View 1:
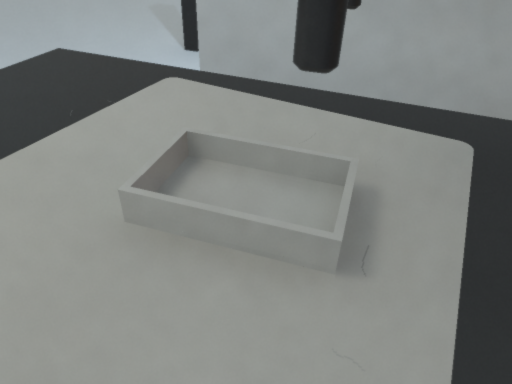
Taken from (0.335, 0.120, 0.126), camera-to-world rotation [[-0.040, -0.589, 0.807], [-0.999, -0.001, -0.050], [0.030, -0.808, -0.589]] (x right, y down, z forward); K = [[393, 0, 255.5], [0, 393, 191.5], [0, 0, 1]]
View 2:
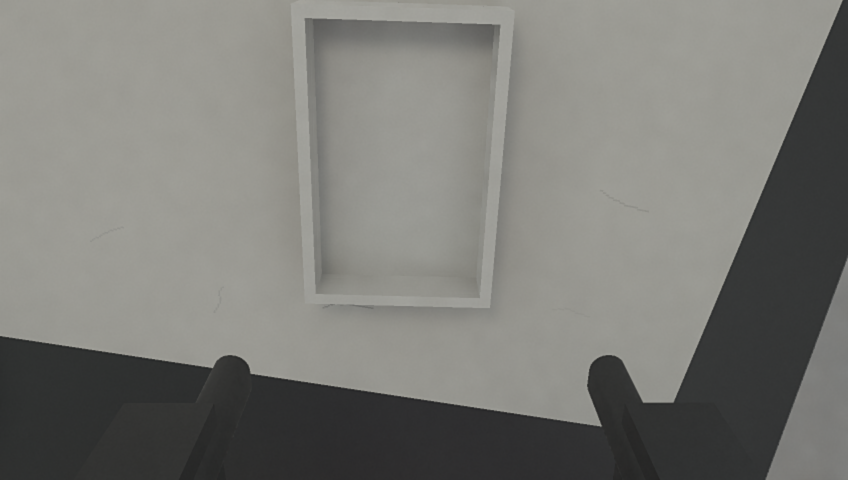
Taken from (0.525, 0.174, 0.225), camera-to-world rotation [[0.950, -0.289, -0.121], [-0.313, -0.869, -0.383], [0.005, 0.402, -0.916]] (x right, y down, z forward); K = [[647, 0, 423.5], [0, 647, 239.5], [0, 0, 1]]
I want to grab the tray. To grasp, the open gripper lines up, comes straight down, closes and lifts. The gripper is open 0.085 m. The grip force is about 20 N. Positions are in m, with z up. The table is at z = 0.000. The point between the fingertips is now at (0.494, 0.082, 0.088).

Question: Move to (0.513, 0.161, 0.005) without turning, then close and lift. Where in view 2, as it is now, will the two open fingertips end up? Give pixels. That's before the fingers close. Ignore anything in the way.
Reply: (267, 9) and (531, 9)

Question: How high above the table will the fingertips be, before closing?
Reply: 0.005 m

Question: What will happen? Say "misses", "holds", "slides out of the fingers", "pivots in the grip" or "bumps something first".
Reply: holds

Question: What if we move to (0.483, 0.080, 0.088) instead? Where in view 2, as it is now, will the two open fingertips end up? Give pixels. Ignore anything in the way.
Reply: (214, 389) and (543, 389)

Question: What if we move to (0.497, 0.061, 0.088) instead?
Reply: (295, 431) and (614, 430)

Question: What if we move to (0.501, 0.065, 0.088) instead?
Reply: (304, 415) and (626, 414)

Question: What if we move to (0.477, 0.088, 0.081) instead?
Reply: (189, 356) and (512, 356)

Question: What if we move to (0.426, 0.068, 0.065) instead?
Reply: (86, 422) and (363, 422)
